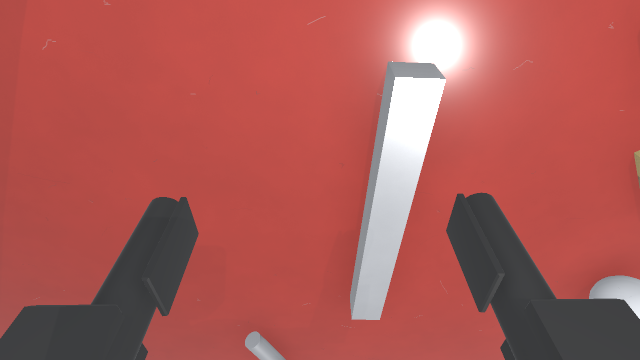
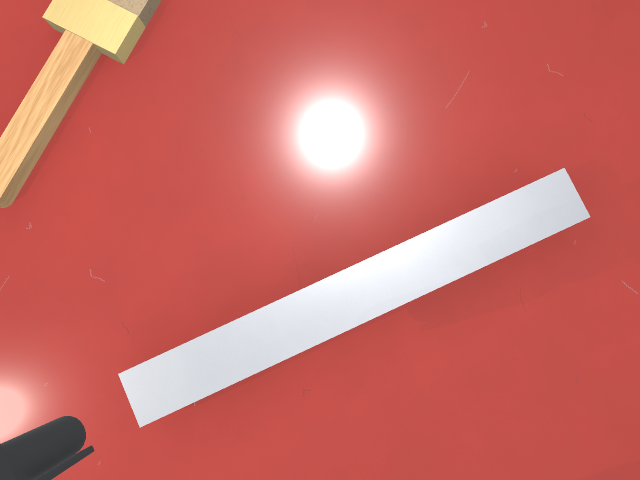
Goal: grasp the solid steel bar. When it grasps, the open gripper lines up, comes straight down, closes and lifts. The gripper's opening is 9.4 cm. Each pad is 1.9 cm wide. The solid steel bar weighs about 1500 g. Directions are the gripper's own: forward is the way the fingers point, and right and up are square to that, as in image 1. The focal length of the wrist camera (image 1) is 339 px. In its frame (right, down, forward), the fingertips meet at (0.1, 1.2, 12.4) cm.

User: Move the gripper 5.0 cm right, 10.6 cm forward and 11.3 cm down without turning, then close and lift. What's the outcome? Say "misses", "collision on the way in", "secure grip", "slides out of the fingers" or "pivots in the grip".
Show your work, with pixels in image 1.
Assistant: Open fingertips: (325, 224) and (441, 222)
Their height above the table: 1.4 cm
Way in: clear.
The fingers overlap it by 1.1 cm from their tips.
Width at the pads: 2.9 cm
Once gripped, the pads press on it head-on.
Weight: about 1500 g
Center of mass: (382, 222), 0.1 cm horizontally from the middle of where it's gripped
The pads can hold that.
Answer: secure grip
